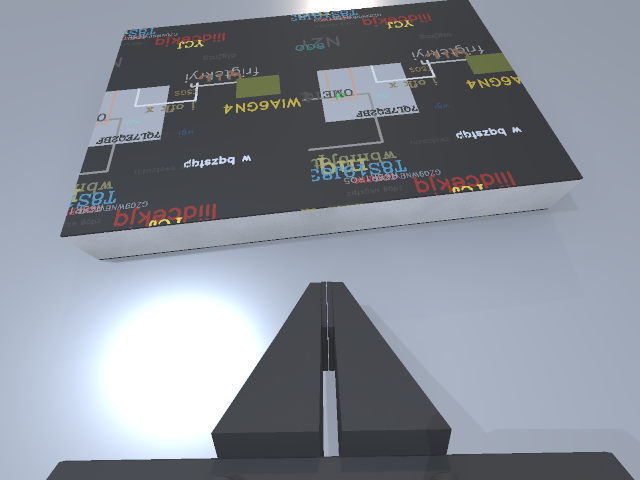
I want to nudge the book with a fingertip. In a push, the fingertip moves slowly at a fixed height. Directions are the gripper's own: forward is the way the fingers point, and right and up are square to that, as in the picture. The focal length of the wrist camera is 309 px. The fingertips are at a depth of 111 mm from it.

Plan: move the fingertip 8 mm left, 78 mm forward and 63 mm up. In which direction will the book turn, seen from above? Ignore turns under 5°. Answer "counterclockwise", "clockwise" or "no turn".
no turn
